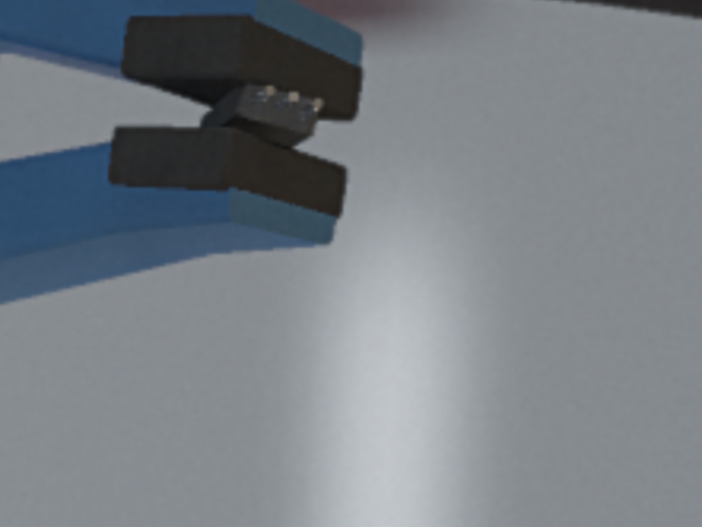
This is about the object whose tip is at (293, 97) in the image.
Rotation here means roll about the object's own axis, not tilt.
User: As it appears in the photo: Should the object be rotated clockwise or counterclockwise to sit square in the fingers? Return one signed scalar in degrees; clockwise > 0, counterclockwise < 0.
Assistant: -7

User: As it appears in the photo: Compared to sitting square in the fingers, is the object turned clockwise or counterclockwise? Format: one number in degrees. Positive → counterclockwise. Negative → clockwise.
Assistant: -7

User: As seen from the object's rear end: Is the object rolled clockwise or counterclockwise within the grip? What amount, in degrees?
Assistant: 7° counterclockwise

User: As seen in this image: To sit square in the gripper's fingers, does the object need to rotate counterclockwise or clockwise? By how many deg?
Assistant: 7° counterclockwise
